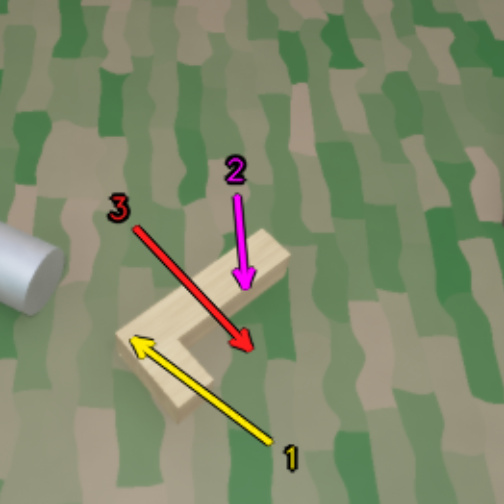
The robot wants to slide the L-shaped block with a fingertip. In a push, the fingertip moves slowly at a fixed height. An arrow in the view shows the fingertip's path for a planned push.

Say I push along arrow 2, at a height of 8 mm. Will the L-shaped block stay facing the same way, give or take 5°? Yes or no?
No
